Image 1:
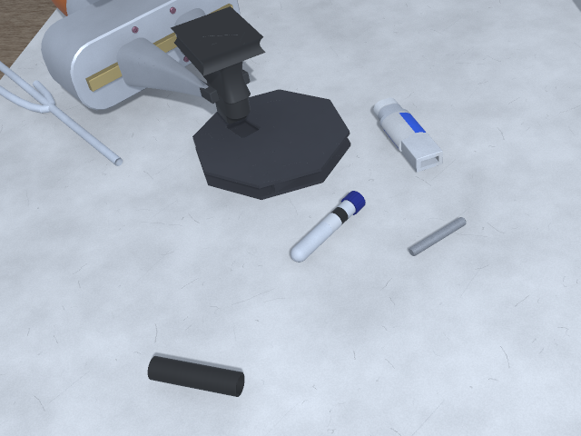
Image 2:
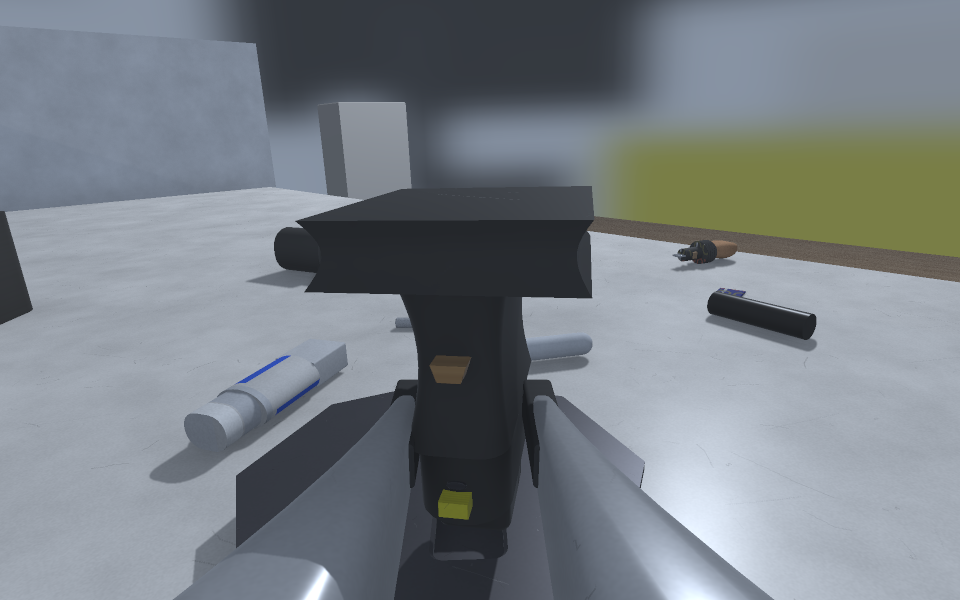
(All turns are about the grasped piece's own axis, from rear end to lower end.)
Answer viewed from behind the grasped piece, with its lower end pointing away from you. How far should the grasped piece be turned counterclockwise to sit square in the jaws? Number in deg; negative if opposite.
11

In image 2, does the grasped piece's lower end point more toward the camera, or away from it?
away
